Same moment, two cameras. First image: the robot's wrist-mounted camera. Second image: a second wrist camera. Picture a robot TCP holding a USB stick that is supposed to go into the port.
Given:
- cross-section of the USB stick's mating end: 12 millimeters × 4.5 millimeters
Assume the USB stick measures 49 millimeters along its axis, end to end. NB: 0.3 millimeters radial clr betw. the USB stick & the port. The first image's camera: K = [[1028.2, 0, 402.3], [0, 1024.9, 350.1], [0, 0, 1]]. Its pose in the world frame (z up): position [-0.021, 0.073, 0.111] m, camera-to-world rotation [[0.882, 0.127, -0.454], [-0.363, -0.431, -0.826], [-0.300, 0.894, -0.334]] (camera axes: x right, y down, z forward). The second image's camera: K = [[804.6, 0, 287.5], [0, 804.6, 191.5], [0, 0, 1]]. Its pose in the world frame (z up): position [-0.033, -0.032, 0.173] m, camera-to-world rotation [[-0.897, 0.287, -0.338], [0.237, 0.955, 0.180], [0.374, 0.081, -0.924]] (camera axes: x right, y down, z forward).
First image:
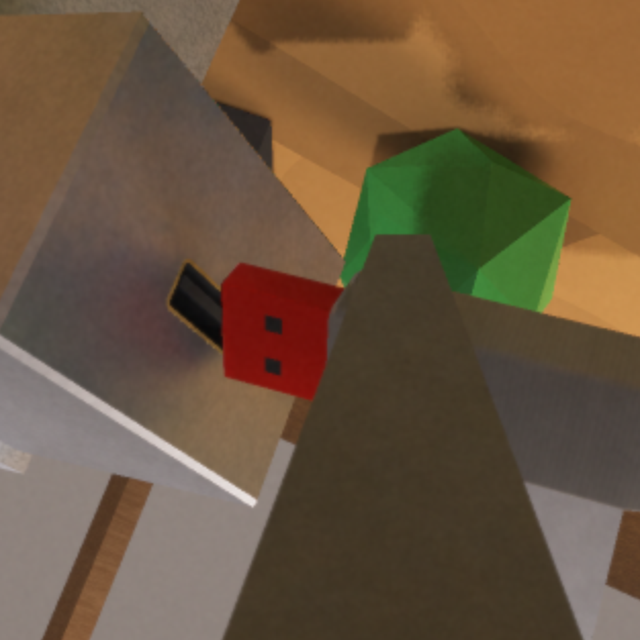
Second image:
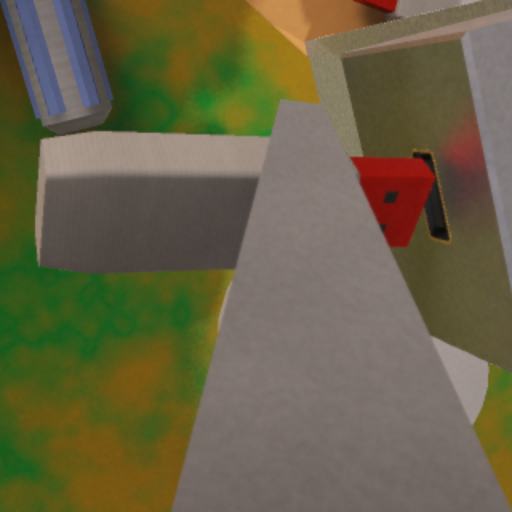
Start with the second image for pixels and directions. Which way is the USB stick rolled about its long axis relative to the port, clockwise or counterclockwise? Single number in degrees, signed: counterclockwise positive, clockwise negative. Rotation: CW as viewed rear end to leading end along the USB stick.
-32
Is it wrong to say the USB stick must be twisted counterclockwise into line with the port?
No
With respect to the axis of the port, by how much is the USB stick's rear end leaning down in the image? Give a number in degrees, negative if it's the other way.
-16
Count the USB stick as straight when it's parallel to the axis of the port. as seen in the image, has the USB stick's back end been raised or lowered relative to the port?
it's been raised.
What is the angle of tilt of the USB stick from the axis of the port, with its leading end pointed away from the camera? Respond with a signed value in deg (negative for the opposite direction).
4
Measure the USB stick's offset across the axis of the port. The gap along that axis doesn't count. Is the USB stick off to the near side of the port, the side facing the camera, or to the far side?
near
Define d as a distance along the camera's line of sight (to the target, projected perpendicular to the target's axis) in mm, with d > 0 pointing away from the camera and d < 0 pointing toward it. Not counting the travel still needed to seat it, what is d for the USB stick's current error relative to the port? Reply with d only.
-0.7
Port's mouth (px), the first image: (209, 311)
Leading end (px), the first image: (230, 320)
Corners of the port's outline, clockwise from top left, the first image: (186, 260), (247, 317), (231, 358), (167, 304)
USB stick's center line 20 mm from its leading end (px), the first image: (416, 368)
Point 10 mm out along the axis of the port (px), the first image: (289, 322)
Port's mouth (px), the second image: (431, 196)
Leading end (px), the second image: (415, 203)
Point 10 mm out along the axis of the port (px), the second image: (368, 217)
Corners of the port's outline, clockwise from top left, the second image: (412, 151), (431, 153), (450, 241), (430, 236)
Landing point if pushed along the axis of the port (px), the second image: (433, 196)
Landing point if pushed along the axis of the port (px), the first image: (207, 316)
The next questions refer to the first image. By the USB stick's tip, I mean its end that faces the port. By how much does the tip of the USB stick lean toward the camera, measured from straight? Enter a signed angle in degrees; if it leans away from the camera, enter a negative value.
16°
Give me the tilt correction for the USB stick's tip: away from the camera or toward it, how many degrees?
Away from the camera, 16°
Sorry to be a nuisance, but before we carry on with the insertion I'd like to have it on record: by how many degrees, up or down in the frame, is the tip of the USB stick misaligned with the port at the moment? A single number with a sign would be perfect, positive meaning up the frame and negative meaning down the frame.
+6°
